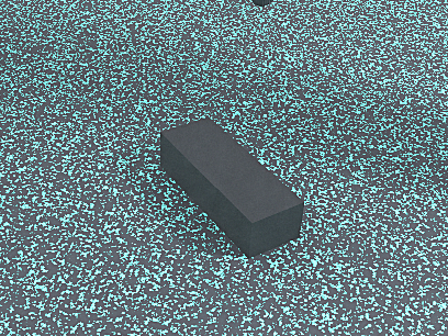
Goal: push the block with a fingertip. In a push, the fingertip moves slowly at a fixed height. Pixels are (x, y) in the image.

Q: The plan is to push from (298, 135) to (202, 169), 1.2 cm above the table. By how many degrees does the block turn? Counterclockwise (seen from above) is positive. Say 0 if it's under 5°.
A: 35

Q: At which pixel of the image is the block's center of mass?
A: (227, 182)

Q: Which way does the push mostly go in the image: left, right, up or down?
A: left
